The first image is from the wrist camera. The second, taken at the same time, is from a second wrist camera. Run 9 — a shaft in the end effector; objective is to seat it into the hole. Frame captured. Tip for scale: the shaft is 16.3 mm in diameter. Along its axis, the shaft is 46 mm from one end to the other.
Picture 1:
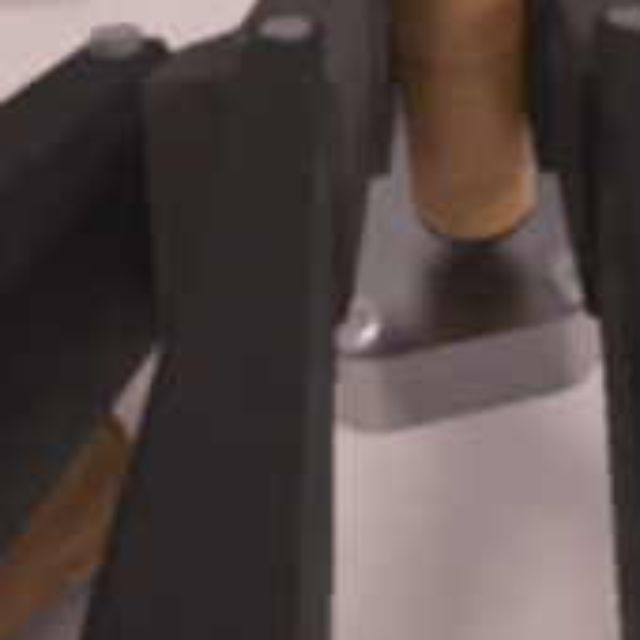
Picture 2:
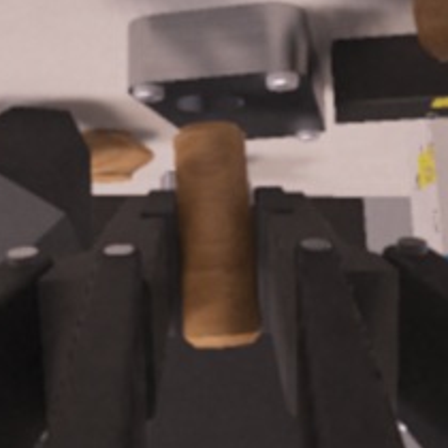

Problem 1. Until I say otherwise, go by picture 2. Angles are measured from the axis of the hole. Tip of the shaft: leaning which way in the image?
Left

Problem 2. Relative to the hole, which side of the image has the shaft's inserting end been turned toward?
Left

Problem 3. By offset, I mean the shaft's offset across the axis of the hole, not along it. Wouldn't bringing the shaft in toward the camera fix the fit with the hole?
No

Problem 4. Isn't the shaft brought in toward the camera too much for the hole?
Yes
